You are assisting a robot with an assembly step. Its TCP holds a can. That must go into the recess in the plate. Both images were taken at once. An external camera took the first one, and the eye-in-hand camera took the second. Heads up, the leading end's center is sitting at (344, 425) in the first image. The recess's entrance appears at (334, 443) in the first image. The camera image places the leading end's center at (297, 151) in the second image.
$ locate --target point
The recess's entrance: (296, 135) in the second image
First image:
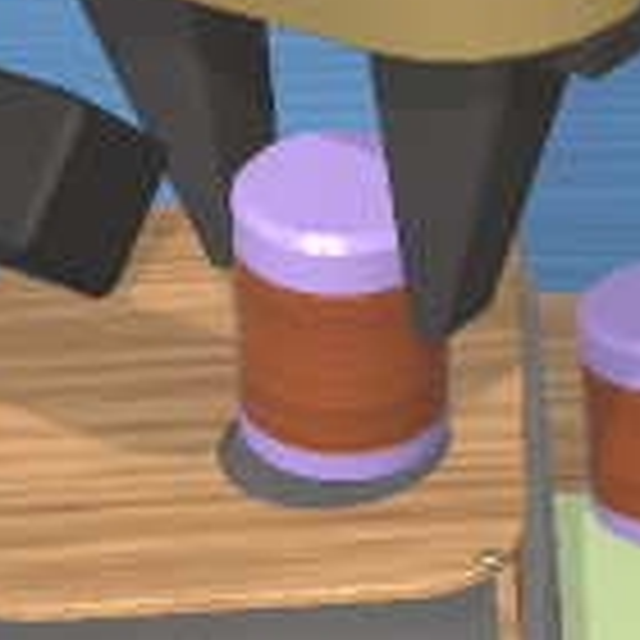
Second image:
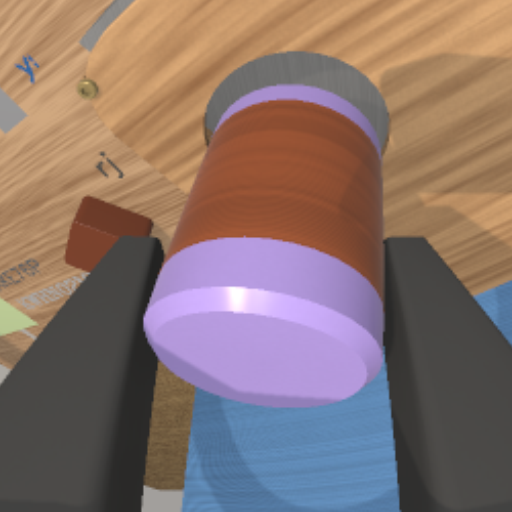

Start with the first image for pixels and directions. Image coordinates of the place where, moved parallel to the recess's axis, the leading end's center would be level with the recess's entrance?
(345, 434)
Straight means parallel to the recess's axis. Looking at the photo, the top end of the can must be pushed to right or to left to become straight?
left
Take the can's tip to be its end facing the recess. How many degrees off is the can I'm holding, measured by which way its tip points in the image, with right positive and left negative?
-4°
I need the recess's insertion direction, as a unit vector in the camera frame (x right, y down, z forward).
[0.08, 0.84, 0.54]
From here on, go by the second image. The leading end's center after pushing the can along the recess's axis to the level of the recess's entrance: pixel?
(297, 146)
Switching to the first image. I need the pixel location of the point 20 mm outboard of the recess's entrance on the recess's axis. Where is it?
(322, 337)
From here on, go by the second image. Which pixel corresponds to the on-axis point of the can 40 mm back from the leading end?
(265, 325)
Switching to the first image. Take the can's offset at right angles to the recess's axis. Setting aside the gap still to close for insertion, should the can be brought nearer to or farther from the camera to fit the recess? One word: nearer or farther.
nearer
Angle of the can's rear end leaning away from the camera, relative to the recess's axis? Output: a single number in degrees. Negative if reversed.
-4
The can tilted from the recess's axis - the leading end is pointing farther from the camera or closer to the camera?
Farther
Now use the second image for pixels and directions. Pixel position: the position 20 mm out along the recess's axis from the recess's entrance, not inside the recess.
(296, 206)
